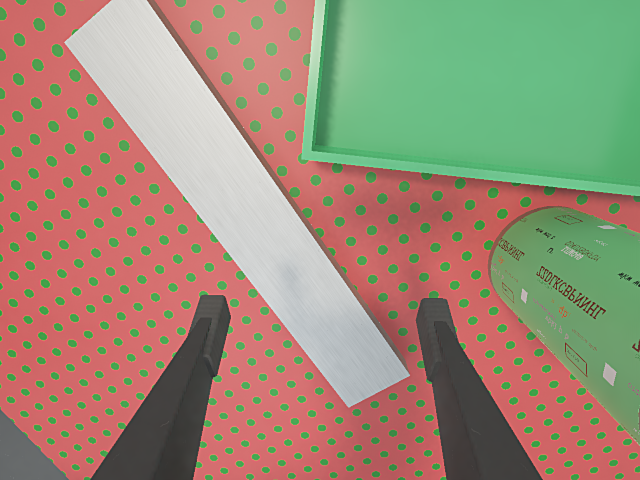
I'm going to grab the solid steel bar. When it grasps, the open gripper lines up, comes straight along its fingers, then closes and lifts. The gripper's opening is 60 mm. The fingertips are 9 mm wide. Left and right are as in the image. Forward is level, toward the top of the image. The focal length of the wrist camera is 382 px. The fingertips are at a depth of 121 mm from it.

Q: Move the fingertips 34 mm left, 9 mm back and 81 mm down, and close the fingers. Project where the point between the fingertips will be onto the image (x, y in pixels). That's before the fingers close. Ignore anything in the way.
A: (260, 250)

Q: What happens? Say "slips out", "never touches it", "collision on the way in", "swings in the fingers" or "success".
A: never touches it

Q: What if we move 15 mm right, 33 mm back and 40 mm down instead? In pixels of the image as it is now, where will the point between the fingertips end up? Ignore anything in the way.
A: (357, 331)

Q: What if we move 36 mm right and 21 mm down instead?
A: (422, 282)
